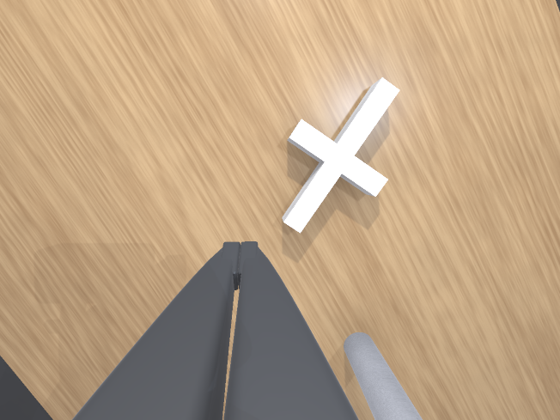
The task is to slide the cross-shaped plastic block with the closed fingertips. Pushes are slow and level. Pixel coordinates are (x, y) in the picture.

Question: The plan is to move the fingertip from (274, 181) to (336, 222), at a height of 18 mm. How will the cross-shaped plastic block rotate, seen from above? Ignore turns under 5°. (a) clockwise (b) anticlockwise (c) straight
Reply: b

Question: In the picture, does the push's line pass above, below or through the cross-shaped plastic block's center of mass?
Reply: Below it

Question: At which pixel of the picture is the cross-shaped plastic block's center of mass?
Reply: (335, 159)
